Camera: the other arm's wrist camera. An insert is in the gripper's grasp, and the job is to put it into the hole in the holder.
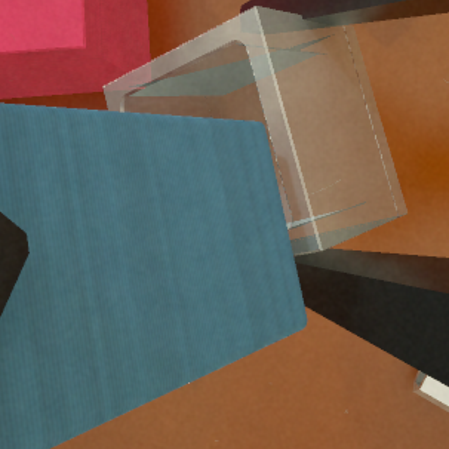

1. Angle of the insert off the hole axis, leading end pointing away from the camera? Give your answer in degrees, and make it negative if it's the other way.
1.1
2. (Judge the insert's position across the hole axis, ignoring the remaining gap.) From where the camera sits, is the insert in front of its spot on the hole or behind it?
in front
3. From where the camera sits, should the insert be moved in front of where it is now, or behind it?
behind
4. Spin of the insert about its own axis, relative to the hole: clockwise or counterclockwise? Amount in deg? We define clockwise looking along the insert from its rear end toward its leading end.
0.0°
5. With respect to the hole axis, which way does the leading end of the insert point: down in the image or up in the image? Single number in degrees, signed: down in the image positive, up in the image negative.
4.5
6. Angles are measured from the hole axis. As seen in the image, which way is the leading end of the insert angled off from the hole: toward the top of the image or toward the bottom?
bottom
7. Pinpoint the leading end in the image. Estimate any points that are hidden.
(212, 239)
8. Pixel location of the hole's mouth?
(197, 158)
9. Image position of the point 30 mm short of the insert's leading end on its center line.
(68, 266)
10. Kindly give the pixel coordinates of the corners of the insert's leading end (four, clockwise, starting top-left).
(137, 173), (263, 127), (305, 320), (166, 339)
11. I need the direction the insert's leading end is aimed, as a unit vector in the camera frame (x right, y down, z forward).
[0.55, 0.03, 0.83]
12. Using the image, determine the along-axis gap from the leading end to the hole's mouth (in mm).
7.4 mm
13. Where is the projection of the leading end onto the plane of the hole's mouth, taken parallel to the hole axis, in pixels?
(238, 231)
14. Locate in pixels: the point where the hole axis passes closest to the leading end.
(170, 161)
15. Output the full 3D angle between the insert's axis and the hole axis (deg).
4.7°
